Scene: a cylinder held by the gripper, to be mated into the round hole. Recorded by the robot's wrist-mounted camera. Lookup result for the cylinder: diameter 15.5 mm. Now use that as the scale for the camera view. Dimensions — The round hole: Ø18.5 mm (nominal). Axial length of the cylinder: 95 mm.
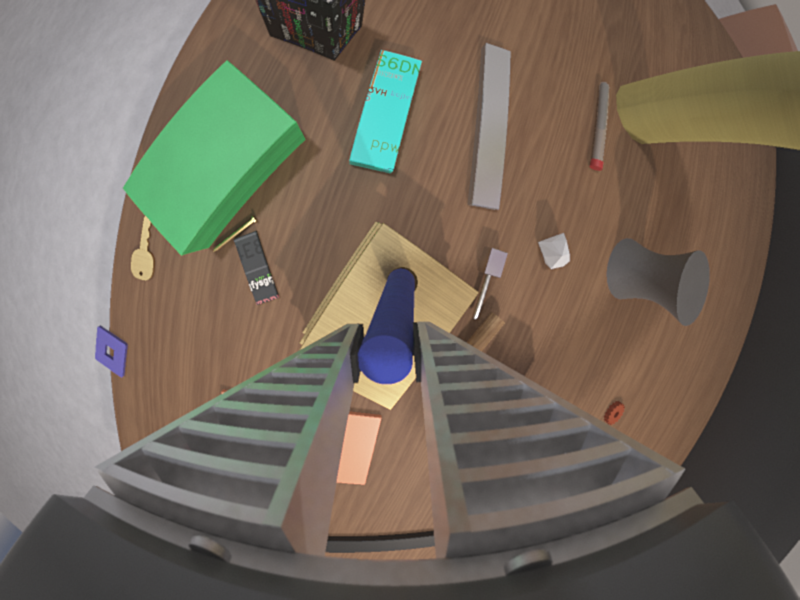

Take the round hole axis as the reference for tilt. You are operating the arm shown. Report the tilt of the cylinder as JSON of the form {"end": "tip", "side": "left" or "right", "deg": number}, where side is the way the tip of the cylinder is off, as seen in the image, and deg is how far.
{"end": "tip", "side": "right", "deg": 12}

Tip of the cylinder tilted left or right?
Right

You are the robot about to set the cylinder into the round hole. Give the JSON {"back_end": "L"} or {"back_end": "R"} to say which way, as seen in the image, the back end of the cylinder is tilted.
{"back_end": "L"}

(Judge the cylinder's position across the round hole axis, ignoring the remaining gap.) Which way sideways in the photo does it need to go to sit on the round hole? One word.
right

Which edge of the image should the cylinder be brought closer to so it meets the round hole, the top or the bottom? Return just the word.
bottom

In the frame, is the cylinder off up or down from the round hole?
up

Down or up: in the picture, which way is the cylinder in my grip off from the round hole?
up
